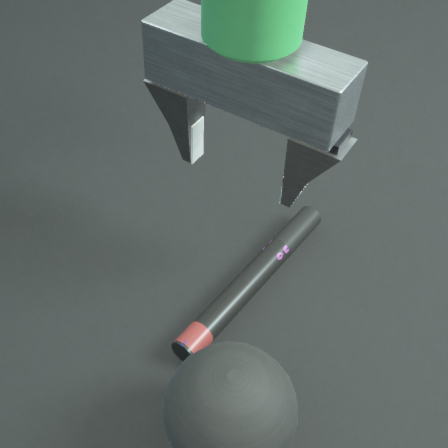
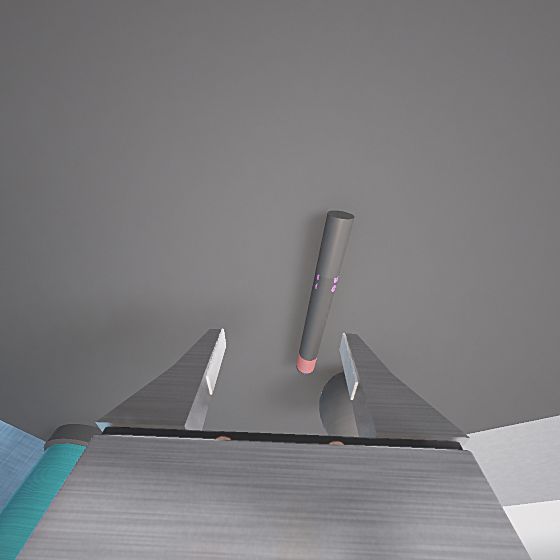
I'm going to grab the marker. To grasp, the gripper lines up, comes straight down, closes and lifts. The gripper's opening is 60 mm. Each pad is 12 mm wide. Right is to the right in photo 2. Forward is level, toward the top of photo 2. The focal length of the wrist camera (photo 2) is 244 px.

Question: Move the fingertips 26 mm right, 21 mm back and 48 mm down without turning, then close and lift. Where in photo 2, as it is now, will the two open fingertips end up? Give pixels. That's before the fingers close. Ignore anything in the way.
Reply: (278, 310) and (360, 313)

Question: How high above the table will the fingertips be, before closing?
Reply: 14 mm

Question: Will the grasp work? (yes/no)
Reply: no

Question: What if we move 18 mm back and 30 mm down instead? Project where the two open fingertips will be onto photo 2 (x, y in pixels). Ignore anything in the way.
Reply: (238, 323) and (329, 326)

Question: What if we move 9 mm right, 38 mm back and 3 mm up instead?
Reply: (246, 387) and (348, 391)

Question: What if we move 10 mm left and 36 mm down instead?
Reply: (222, 296) and (315, 299)

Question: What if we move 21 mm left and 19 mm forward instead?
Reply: (175, 307) and (301, 311)

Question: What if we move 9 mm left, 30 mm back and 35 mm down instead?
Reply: (229, 330) and (313, 333)

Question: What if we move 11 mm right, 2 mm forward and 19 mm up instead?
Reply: (238, 365) and (373, 370)

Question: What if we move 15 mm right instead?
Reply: (254, 338) and (370, 342)
